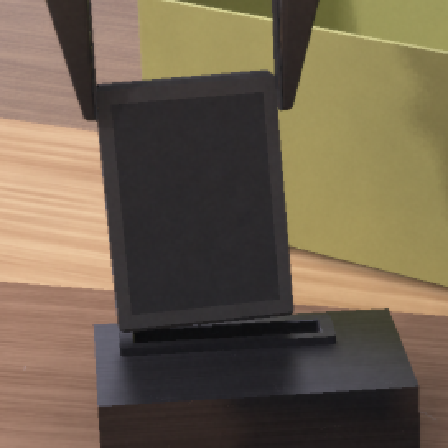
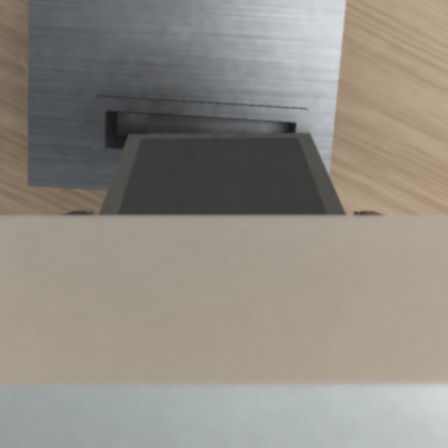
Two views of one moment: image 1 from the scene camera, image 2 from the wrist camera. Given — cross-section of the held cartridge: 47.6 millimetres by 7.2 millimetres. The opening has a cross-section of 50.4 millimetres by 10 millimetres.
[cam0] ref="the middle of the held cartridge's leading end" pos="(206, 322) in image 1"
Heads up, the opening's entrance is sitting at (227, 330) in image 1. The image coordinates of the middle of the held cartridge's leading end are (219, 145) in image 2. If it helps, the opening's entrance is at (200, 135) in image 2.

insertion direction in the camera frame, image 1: [-0.01, 0.93, 0.37]
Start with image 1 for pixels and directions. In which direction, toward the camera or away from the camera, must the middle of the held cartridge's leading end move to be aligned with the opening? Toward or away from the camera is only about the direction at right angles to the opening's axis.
toward
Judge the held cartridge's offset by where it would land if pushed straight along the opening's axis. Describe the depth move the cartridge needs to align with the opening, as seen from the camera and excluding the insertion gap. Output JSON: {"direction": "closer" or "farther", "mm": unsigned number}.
{"direction": "closer", "mm": 1.5}
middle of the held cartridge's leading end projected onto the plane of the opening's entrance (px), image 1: (206, 329)
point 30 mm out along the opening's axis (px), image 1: (222, 226)
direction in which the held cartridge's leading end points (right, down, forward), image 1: [0.05, 0.96, 0.27]
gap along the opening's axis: 2.2 mm
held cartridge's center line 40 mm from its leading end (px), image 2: (221, 205)
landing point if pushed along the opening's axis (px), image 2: (219, 143)
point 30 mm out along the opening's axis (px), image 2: (194, 160)
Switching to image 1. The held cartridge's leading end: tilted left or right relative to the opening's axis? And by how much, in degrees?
right, 2 degrees
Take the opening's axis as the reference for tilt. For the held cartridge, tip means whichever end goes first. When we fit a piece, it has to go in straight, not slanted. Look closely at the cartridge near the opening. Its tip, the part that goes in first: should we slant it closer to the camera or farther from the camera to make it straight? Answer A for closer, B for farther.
B
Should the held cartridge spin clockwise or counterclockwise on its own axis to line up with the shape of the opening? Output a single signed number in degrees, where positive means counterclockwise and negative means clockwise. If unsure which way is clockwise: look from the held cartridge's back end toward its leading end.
-4
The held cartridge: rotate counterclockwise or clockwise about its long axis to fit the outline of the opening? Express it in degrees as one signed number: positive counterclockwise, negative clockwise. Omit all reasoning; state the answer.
-4
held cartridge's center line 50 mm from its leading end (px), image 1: (190, 141)
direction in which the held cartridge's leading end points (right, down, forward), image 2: [-0.03, -0.32, 0.95]
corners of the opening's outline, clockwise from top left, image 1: (133, 329), (316, 319), (320, 331), (134, 342)
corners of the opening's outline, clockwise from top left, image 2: (106, 111), (295, 123), (292, 159), (105, 148)
